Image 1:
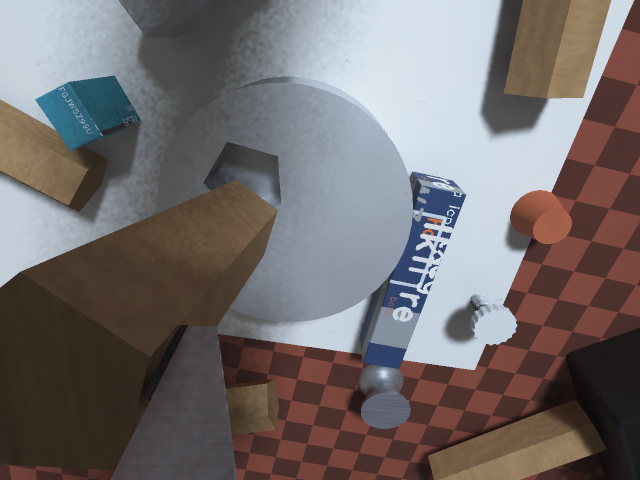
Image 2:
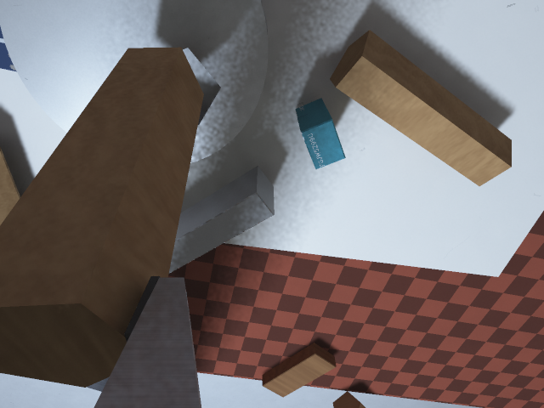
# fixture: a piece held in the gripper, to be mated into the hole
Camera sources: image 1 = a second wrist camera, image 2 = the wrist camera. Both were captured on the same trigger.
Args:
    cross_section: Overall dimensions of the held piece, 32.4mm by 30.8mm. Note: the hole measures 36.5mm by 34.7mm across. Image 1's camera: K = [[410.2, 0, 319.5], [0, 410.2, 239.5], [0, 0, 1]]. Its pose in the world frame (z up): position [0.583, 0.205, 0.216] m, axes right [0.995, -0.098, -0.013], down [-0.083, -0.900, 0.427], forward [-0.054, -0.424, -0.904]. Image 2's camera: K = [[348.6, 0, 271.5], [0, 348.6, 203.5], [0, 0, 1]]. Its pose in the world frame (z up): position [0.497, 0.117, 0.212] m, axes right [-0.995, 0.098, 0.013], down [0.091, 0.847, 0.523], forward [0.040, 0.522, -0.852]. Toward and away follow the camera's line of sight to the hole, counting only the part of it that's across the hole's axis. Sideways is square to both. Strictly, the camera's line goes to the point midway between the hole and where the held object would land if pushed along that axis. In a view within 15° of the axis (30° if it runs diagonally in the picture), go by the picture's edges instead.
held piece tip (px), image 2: [162, 82]
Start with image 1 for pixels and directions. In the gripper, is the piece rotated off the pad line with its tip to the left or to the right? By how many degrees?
right, 3°
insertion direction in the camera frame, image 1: [0.01, -0.43, 0.90]
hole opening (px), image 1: [245, 181]
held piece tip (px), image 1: [238, 222]
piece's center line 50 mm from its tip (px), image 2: [133, 151]
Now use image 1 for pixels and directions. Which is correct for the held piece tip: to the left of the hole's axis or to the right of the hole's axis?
right
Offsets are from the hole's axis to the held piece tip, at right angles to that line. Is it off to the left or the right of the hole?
right
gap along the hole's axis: 26 mm
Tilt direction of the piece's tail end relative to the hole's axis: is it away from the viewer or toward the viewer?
toward
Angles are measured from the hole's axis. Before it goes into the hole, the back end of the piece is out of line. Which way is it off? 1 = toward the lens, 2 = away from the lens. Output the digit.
1
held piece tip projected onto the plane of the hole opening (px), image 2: [176, 70]
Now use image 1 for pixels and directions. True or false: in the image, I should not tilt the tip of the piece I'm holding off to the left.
False
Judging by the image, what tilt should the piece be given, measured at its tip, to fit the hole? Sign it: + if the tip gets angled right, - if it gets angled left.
-8°
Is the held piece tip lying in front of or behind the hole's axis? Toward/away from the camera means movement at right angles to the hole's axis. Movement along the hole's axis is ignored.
behind
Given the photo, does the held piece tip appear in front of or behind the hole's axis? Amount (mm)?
behind, 7 mm
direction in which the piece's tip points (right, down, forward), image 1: [0.06, -0.25, 0.97]
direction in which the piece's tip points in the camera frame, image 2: [-0.06, -0.67, 0.74]
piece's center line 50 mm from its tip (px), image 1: [194, 258]
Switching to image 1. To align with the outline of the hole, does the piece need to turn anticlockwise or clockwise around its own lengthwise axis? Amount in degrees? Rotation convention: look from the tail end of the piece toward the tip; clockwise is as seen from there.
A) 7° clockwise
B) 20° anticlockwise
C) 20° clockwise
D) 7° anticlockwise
B
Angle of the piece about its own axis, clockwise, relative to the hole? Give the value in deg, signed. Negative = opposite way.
20
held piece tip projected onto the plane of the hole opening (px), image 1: [249, 199]
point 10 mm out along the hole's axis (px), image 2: [177, 94]
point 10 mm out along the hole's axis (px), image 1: [241, 188]
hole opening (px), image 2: [181, 88]
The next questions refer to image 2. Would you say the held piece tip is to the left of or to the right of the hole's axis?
left
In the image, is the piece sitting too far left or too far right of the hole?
Left
